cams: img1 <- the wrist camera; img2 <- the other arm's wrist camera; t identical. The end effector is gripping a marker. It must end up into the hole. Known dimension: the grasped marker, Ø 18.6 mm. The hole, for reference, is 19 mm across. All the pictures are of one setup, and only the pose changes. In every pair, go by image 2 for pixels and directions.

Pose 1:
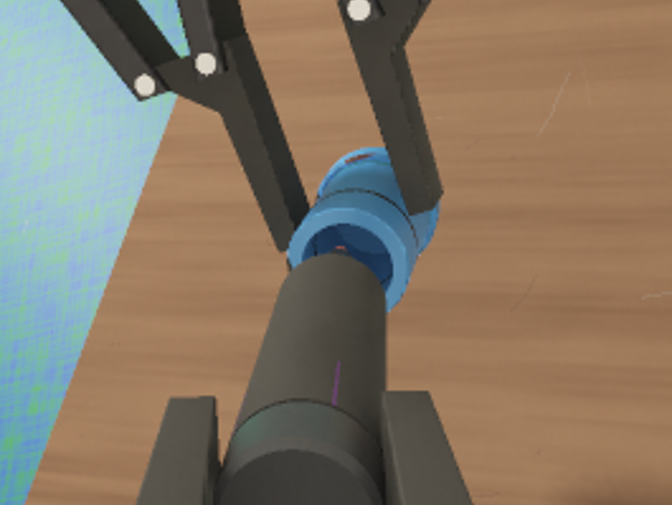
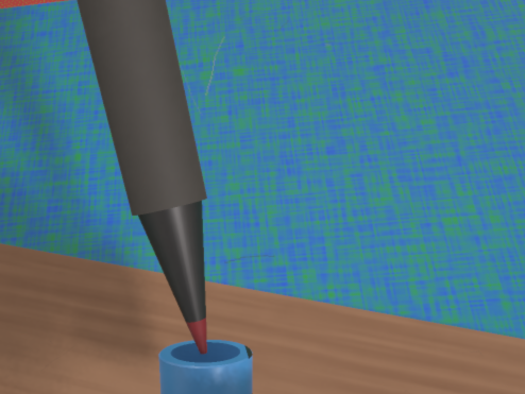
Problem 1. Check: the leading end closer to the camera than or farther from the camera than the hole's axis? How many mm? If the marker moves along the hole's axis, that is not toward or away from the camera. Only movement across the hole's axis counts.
closer, 4.2 mm
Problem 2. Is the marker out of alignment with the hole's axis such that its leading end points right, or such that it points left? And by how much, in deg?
right, 11°
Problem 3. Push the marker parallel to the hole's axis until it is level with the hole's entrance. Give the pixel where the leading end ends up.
[203, 356]

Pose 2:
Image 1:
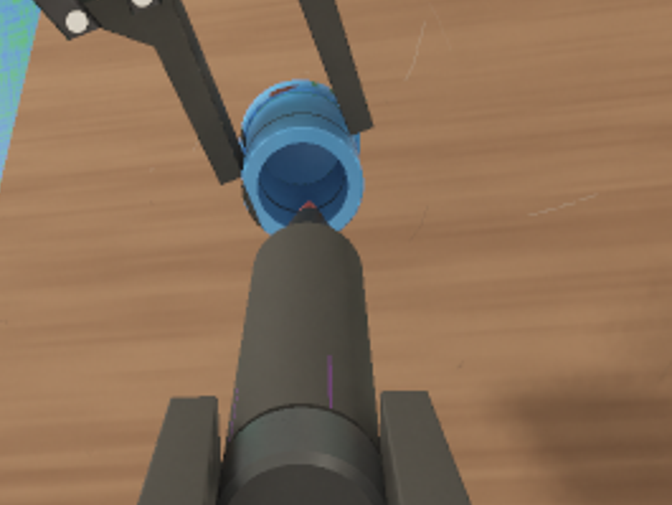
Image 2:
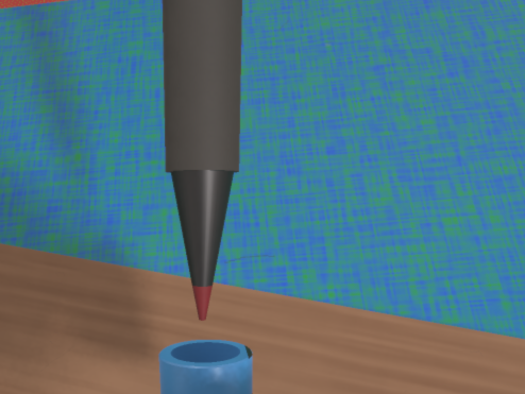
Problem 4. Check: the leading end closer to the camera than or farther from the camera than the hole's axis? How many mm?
farther, 1.7 mm
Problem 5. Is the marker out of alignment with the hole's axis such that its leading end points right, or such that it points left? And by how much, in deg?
left, 1°
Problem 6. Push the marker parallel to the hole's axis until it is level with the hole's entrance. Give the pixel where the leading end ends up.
[203, 349]

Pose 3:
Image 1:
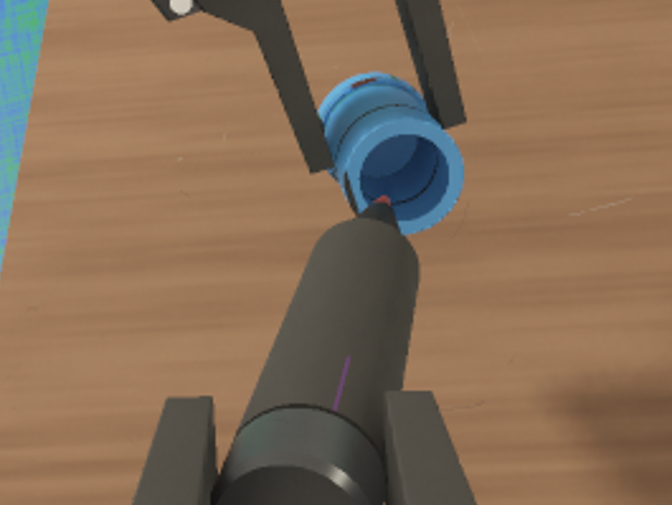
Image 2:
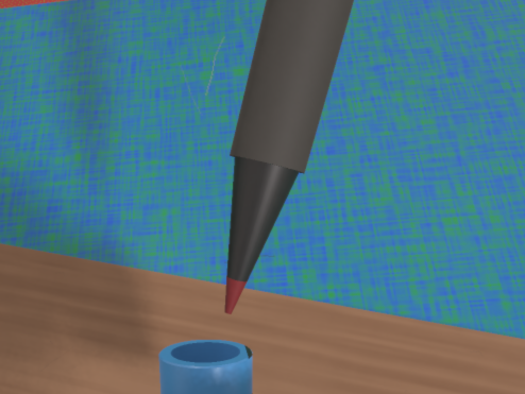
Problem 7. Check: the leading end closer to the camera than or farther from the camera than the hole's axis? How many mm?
closer, 0.8 mm
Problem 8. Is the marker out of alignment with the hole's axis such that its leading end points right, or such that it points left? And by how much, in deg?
left, 15°
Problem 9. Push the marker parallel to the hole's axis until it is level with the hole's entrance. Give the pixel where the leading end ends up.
[228, 352]

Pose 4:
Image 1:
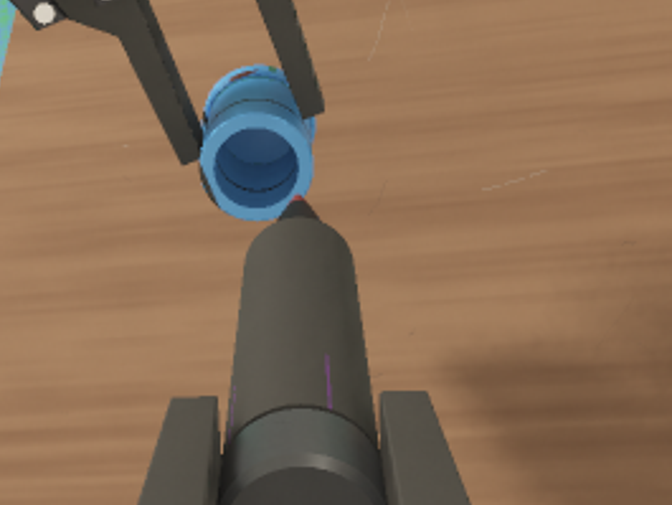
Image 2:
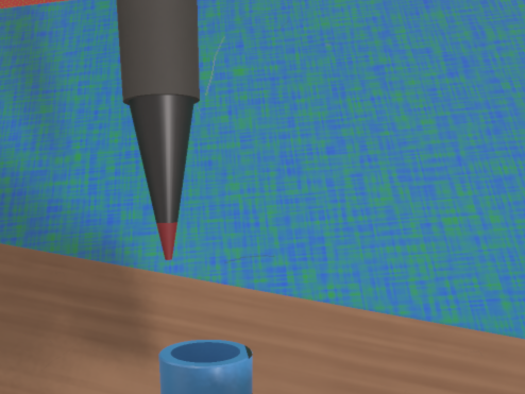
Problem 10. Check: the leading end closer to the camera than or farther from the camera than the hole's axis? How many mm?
farther, 1.6 mm
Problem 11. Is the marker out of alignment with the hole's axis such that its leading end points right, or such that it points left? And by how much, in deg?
0°
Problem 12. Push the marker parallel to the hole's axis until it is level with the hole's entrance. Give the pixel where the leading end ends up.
[172, 351]
